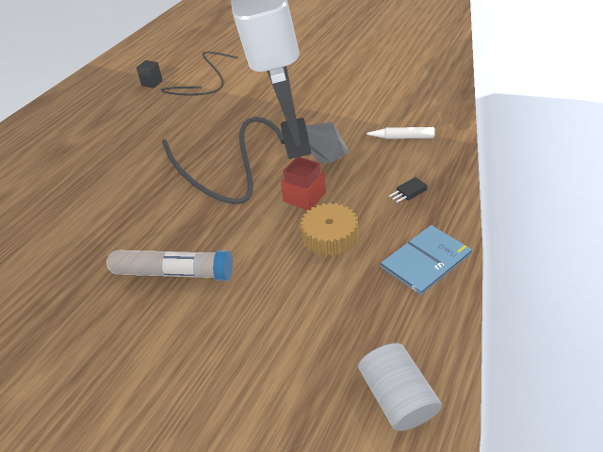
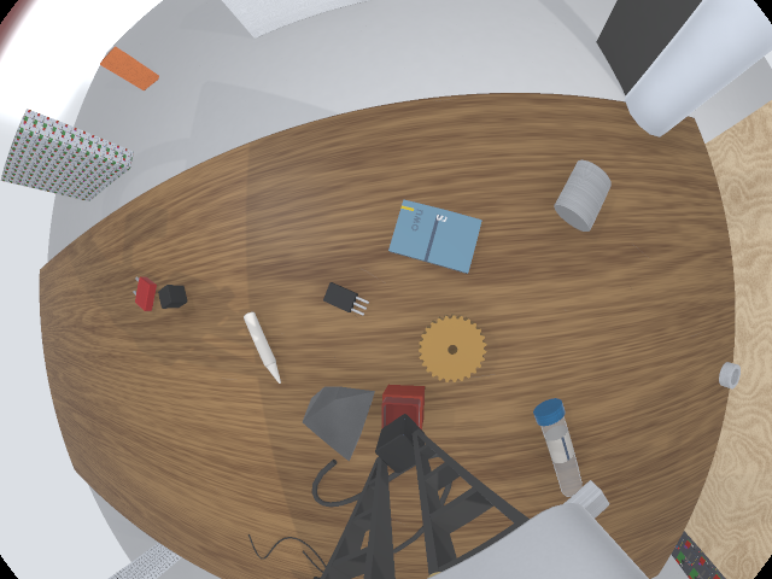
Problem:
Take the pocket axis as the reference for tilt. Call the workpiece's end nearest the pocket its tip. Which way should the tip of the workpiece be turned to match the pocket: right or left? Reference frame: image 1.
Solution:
Left
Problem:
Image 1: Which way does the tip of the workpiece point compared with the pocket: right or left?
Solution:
Right
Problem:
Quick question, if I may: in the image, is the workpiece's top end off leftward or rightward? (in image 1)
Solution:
It is off 5° leftward.
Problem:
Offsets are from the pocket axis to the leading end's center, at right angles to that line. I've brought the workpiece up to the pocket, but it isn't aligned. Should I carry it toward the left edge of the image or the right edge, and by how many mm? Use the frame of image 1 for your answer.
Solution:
The right edge, 1.4 mm
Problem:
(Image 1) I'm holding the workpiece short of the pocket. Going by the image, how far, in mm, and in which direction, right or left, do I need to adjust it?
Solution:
1.4 mm, right
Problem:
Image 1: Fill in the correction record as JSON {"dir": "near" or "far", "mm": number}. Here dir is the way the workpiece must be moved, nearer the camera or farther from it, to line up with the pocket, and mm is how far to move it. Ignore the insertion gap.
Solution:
{"dir": "far", "mm": 5.6}
